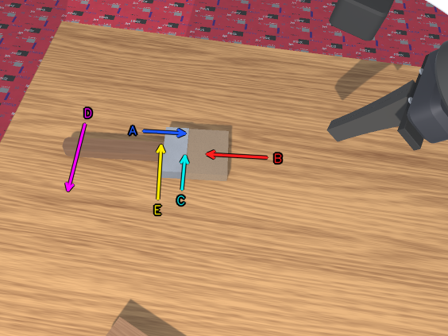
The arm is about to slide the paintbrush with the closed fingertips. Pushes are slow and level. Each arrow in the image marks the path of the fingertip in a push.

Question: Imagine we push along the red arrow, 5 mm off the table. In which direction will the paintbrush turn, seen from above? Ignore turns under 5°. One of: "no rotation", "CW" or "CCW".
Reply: no rotation
